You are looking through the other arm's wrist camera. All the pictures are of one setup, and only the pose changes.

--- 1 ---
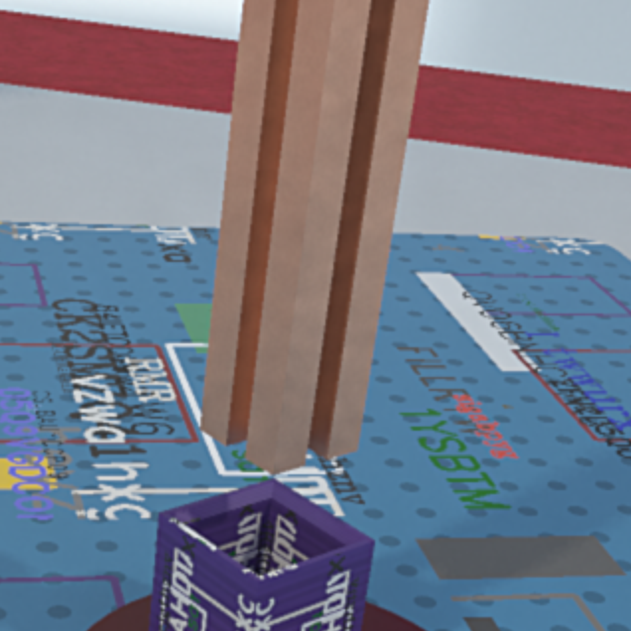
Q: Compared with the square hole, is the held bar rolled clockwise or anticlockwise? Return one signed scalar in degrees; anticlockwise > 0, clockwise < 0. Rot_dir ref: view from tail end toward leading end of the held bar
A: 0
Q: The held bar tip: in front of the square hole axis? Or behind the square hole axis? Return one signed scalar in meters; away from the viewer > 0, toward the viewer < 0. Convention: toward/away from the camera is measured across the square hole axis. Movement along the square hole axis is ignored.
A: -0.0001
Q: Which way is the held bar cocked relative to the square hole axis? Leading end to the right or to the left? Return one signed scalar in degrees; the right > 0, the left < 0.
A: 0

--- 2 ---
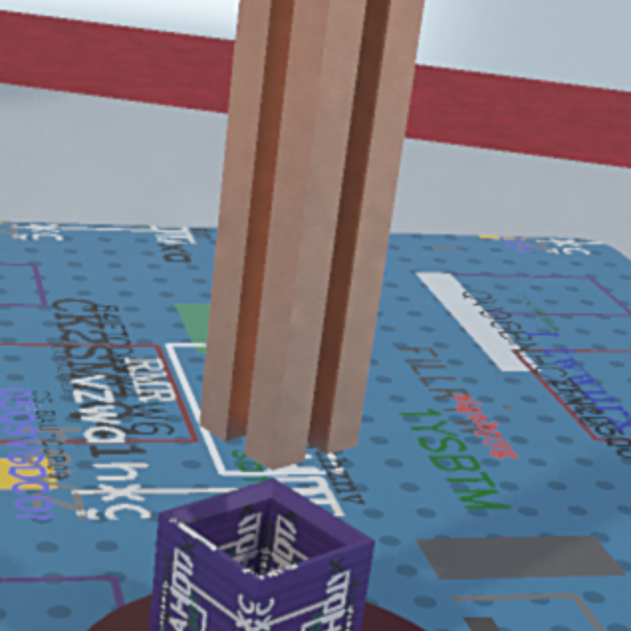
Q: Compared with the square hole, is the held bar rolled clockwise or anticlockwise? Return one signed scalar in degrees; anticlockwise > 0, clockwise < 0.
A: 0
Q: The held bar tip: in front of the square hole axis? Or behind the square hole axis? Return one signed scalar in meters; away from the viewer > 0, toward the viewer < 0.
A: 0.0000
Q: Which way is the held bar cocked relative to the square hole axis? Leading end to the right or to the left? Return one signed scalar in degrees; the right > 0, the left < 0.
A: 0

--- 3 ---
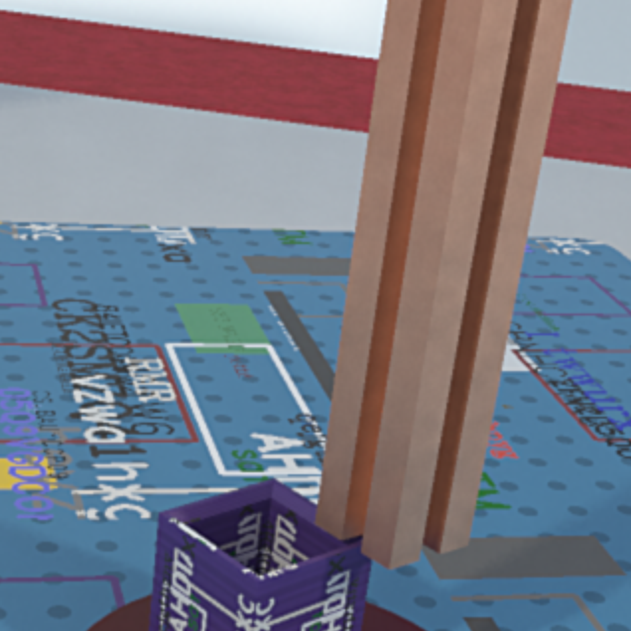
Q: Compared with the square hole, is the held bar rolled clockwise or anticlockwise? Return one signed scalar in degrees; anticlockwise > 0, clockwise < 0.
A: -2

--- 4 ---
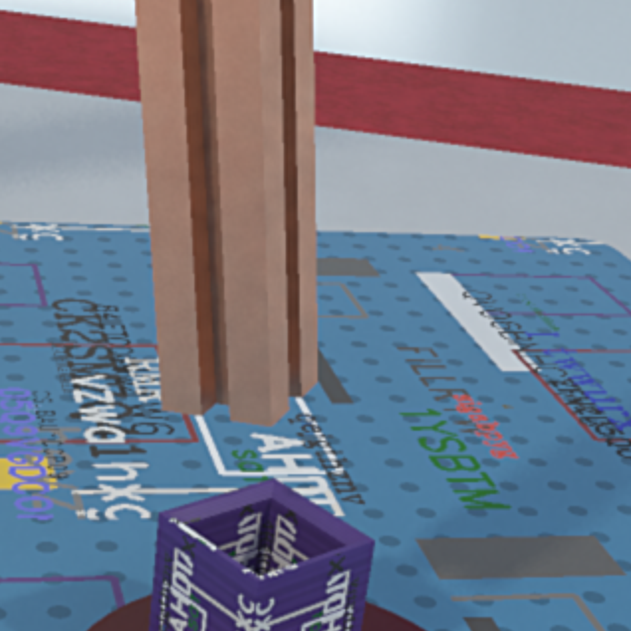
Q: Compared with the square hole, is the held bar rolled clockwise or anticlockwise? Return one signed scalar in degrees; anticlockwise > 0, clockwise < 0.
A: 25
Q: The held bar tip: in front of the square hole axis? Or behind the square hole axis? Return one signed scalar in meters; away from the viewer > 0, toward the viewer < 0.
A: -0.0071
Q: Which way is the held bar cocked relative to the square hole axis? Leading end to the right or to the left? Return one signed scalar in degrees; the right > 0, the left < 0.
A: 8
